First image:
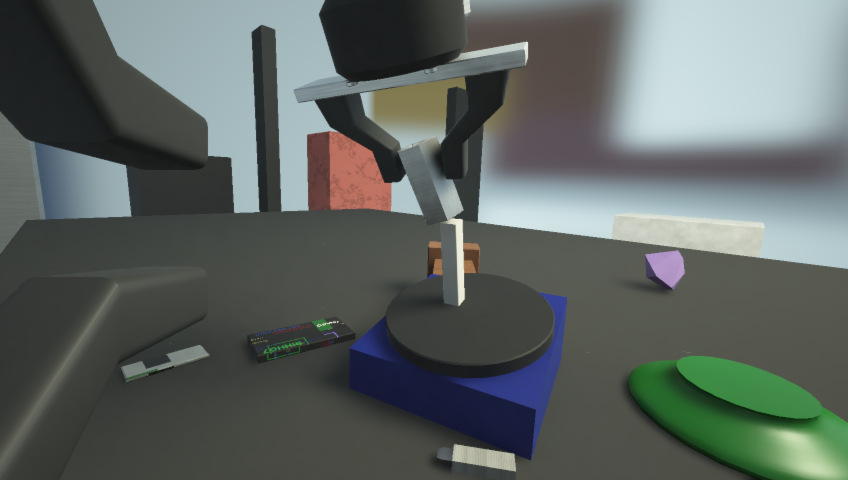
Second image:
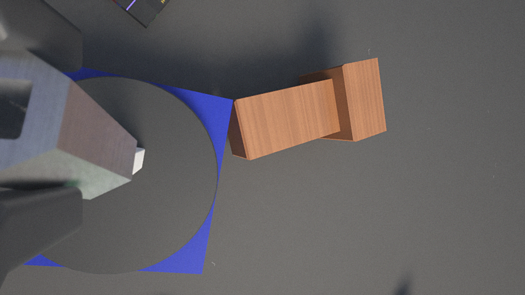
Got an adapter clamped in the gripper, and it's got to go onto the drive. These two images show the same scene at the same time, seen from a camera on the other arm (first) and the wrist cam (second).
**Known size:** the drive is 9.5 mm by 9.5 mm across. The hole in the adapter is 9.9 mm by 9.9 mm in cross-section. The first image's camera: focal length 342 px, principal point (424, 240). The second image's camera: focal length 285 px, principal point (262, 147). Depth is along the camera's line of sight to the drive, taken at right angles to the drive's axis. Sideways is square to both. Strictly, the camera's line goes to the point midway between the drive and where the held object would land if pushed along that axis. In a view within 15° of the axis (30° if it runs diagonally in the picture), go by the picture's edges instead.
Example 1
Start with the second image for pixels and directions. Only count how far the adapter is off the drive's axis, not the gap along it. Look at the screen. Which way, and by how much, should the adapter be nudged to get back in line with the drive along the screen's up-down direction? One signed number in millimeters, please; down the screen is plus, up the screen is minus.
+3.7 mm
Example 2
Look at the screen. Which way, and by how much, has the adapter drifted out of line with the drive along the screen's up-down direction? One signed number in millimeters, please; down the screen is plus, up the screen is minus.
-3.7 mm
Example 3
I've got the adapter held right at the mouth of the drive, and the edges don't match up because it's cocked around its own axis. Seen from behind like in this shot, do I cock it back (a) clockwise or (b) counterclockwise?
a
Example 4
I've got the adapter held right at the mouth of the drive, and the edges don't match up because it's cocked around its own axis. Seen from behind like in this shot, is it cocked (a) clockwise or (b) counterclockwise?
b
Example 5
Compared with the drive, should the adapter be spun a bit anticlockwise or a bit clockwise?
clockwise
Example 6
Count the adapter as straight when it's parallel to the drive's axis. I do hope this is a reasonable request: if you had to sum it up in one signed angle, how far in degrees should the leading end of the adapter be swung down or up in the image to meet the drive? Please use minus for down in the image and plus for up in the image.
+18°
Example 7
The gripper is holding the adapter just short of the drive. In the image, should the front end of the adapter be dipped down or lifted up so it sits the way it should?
up
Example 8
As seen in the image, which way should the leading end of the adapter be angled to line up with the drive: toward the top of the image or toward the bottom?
top
